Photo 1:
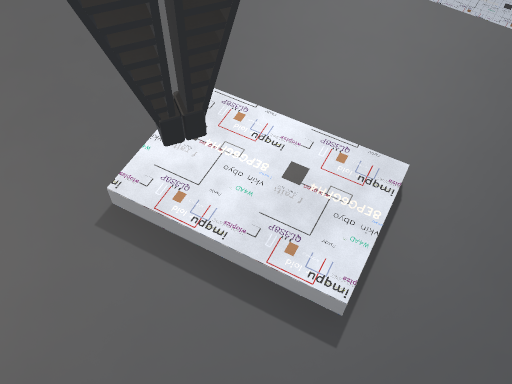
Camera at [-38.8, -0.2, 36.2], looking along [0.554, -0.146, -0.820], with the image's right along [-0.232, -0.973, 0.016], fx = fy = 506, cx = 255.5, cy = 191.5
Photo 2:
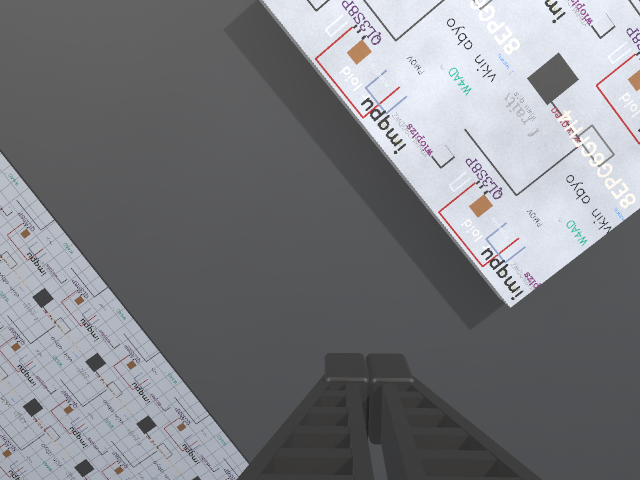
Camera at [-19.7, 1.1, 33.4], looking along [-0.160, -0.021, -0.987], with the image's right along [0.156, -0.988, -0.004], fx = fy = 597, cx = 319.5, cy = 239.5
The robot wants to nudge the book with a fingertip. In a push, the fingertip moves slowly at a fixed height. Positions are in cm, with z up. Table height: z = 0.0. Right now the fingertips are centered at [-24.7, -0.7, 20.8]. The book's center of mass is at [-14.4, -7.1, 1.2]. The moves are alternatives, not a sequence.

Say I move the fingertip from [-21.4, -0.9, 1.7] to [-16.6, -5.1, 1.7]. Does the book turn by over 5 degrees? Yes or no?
No

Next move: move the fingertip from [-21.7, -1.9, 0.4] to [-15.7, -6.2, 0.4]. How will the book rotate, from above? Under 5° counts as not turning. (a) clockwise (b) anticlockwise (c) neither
c

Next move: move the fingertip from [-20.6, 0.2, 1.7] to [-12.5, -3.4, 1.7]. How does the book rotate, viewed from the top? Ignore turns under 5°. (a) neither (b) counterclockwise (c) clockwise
c

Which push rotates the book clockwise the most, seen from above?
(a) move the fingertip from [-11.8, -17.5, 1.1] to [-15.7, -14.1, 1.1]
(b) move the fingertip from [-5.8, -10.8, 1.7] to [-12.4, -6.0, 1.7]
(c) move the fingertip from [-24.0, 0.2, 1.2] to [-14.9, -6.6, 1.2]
(a)

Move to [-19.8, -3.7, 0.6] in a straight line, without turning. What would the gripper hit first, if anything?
The book

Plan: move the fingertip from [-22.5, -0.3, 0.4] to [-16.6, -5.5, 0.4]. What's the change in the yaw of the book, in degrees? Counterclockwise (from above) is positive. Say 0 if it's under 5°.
0

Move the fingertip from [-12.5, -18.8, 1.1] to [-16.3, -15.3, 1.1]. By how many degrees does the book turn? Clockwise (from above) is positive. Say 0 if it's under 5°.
15

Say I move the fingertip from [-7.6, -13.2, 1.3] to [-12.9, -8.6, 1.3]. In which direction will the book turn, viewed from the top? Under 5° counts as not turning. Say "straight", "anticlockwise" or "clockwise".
straight

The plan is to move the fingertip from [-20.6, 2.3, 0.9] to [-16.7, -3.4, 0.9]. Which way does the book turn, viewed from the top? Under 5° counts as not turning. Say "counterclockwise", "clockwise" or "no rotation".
no rotation
